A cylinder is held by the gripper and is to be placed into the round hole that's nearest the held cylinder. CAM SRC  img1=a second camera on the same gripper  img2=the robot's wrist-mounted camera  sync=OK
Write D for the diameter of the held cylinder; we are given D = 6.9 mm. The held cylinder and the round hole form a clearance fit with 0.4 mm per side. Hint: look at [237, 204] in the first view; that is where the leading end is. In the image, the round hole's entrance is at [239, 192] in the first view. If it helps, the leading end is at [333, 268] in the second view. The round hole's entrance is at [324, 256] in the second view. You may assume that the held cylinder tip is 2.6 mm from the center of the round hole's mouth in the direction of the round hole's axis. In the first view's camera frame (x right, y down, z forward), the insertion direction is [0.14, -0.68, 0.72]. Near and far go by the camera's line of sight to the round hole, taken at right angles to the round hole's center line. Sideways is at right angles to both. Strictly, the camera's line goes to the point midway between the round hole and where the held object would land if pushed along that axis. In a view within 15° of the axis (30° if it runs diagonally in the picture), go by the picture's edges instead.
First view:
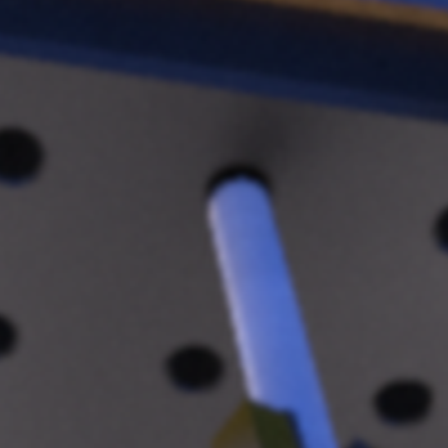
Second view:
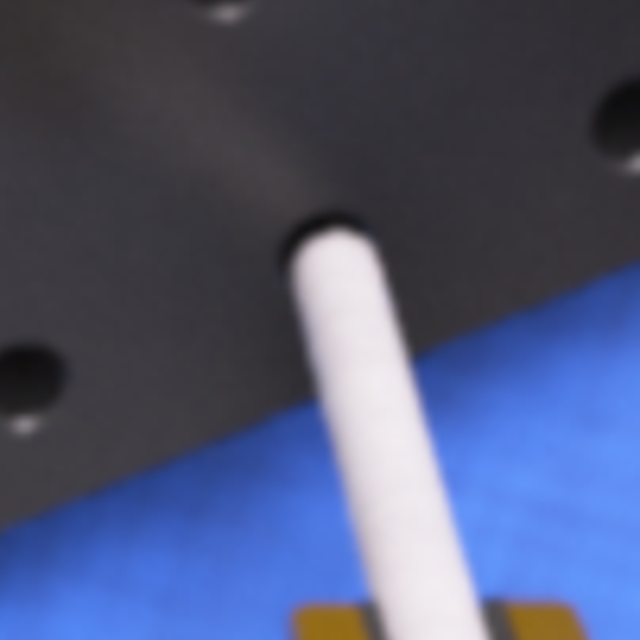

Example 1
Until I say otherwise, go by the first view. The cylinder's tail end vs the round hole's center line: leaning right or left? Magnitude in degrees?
Right, 9°

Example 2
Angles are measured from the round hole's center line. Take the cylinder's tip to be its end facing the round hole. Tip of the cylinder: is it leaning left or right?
Left.
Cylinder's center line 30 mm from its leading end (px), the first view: [275, 353]
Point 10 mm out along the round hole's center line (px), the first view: [238, 238]
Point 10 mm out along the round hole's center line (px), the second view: [356, 309]
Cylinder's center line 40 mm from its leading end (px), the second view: [410, 555]
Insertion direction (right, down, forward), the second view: [-0.13, -0.59, 0.80]
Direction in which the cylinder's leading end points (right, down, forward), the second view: [-0.01, -0.67, 0.75]
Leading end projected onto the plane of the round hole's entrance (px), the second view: [325, 254]
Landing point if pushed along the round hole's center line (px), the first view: [238, 193]

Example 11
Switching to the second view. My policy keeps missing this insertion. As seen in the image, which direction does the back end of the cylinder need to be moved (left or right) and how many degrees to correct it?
Right, 9 degrees

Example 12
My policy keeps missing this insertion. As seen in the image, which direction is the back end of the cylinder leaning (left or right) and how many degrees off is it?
Left, 9 degrees
